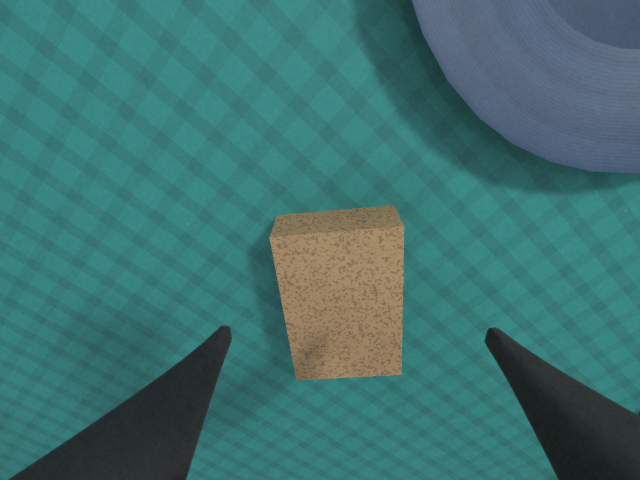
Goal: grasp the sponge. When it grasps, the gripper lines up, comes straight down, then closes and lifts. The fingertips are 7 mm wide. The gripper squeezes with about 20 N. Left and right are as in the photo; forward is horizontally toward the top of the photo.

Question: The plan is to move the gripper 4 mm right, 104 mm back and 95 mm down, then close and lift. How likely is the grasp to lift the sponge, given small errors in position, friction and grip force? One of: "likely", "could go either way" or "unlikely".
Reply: could go either way
